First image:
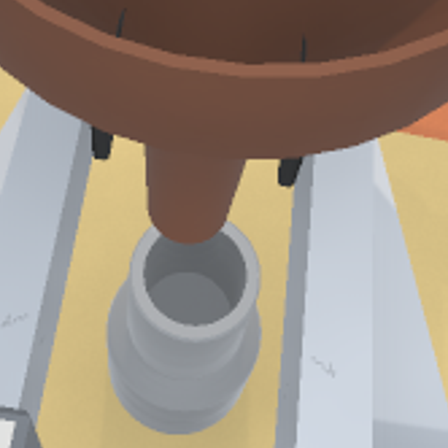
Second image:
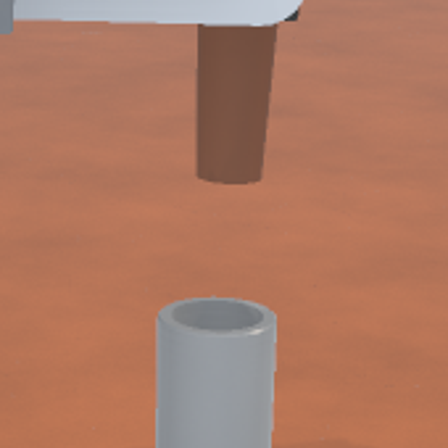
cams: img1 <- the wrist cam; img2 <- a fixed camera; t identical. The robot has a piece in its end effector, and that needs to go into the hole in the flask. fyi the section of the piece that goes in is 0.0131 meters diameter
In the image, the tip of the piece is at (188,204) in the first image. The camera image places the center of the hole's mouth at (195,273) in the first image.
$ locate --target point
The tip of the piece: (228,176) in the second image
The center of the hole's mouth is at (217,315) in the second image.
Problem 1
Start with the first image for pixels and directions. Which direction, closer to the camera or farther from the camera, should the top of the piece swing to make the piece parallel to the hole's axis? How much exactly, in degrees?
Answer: Closer, 1°

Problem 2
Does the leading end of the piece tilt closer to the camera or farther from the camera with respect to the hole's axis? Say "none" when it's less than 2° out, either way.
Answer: none

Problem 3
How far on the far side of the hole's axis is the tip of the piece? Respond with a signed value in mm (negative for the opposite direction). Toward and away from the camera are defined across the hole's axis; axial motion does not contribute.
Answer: 1.4

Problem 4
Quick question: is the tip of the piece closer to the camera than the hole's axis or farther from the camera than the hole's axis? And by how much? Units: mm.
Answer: Farther, 1.4 mm

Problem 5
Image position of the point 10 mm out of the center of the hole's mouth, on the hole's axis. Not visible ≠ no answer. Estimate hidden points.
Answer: (199,250)

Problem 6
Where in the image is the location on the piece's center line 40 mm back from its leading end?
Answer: (212,35)

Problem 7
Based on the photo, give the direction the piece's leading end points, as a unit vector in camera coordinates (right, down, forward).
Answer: [-0.06, 0.57, 0.82]

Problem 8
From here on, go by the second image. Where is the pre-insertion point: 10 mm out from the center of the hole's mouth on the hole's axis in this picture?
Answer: (219,255)

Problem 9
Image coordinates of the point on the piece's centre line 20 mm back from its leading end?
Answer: (236,48)

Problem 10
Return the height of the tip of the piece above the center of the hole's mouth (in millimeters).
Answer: 22.3 mm

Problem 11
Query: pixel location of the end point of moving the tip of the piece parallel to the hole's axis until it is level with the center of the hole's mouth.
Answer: (224,310)

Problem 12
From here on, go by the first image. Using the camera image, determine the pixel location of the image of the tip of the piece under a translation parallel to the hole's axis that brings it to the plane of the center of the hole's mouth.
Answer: (180,260)
